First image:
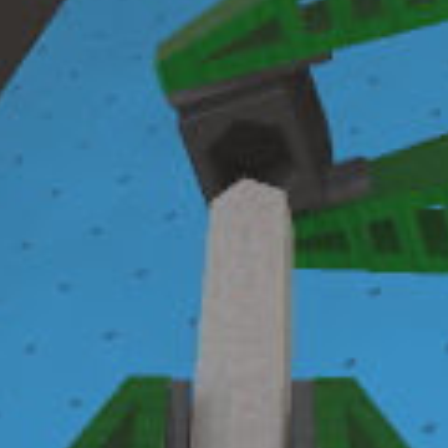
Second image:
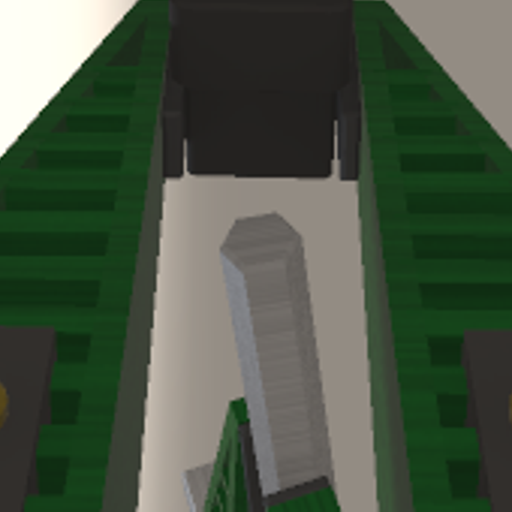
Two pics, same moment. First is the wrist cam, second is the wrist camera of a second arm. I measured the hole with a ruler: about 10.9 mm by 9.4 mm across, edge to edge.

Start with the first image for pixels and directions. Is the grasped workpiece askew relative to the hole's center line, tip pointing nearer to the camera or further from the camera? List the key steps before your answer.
If it were straight, the grasped workpiece would be seen about 23° from end-on
It's seen about 31° from end-on
Its rear end leans 31 - 23 = 8° further from the camera, so its tip points nearer to the camera
Answer: nearer
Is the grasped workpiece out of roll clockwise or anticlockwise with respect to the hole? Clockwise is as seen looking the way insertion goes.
clockwise
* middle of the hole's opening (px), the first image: (252, 163)
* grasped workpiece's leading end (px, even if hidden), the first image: (251, 212)
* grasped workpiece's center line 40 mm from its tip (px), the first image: (242, 426)
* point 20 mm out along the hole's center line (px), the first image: (252, 228)
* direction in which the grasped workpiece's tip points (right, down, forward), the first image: [0.02, -0.48, 0.88]
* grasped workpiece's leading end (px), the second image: (260, 238)
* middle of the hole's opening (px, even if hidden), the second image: (261, 136)
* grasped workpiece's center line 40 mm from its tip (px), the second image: (293, 451)
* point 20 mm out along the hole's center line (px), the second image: (260, 267)
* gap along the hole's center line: 15.5 mm
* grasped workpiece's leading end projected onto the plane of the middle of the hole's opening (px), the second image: (260, 136)
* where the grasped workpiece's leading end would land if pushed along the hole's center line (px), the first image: (252, 163)
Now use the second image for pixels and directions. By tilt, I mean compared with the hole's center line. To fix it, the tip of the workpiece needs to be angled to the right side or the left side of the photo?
It needs to be angled to the right side.
